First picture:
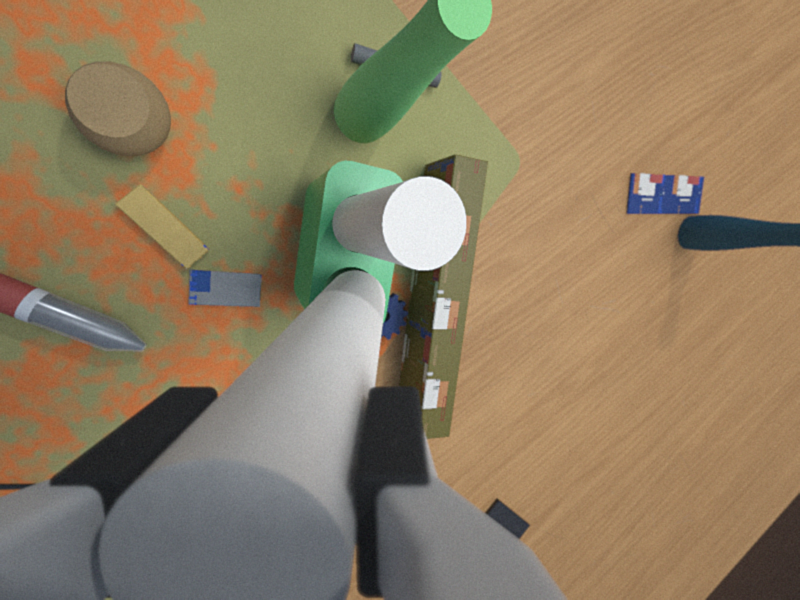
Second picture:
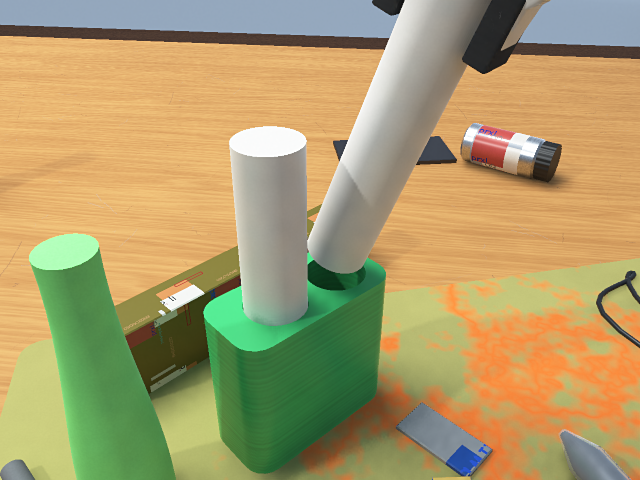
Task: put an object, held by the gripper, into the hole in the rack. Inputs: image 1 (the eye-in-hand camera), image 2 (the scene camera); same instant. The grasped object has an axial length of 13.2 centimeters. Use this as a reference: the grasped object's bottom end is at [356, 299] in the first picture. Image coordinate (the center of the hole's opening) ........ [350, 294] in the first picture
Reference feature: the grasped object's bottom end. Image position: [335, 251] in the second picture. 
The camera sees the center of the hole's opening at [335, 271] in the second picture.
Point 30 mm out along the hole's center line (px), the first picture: [367, 307]
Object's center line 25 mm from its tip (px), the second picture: [354, 210]
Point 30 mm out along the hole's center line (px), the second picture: [336, 214]
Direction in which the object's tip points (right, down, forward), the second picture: [-0.29, 0.68, 0.67]
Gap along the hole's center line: 0.0110 m
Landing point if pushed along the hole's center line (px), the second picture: [335, 271]
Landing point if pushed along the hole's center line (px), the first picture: [350, 294]

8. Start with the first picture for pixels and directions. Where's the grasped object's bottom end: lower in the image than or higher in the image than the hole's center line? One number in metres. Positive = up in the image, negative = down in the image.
0.0000

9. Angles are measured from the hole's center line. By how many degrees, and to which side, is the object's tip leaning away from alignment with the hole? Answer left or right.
20 degrees, right

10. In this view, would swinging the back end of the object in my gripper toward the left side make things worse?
Yes

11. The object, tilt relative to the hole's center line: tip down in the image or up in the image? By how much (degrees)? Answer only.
1 deg up

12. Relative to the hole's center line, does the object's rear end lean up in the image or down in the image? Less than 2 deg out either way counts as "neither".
neither

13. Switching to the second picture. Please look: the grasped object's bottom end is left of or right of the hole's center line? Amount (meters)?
0.0000 m

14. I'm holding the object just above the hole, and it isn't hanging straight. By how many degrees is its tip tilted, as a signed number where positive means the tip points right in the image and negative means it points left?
-17°

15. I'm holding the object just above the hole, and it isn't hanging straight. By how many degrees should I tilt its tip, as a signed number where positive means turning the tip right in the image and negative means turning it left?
17°
